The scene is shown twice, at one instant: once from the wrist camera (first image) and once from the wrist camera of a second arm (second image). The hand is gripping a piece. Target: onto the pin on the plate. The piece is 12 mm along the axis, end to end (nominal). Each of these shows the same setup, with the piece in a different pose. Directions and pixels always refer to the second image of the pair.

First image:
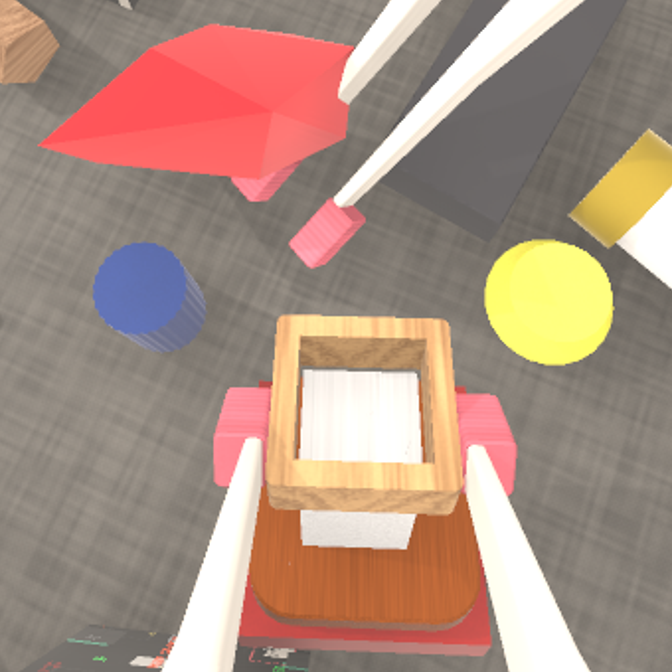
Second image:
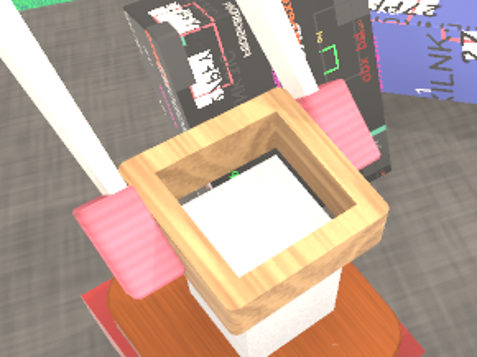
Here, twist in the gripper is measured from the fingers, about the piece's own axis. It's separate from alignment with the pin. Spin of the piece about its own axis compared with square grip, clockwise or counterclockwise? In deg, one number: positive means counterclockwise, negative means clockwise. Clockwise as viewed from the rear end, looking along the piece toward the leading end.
0
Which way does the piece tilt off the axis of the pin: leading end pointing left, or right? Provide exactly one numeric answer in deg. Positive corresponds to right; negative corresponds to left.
0
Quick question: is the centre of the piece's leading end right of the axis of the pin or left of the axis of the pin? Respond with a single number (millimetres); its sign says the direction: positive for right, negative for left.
-0.1
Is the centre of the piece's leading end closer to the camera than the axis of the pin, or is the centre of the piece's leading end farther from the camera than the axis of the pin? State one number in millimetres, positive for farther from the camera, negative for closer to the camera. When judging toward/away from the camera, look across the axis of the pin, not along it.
0.2
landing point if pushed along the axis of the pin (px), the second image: [260, 224]

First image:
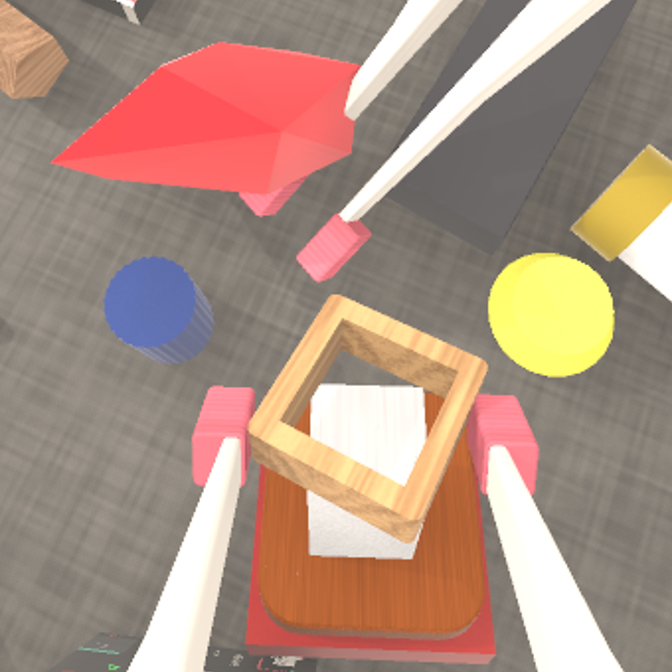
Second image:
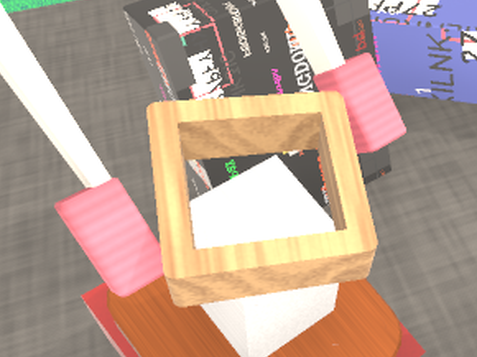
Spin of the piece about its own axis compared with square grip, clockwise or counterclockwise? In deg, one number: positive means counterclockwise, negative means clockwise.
-27
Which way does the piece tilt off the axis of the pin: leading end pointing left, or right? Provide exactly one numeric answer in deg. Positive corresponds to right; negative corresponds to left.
0
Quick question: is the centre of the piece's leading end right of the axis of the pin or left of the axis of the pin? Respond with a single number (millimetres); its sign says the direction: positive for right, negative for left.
0.4
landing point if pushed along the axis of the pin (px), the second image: [263, 225]
